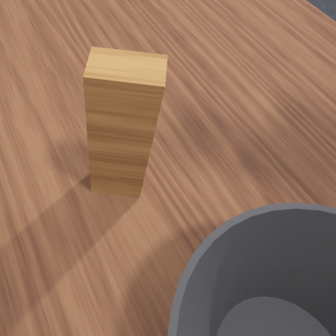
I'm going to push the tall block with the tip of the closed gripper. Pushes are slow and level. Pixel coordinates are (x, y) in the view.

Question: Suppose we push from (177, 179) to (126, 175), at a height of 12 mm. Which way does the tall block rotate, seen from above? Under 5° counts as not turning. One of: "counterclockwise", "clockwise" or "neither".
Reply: neither
